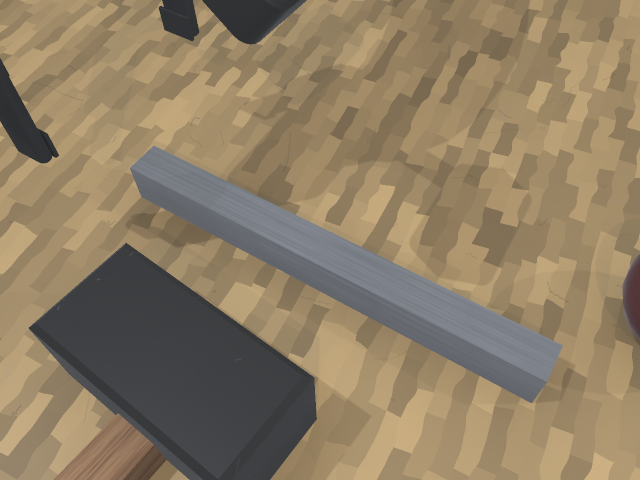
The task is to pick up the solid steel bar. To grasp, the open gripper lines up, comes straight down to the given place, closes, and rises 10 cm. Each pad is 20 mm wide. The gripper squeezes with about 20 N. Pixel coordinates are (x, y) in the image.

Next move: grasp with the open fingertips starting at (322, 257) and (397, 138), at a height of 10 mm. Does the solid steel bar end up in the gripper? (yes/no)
no
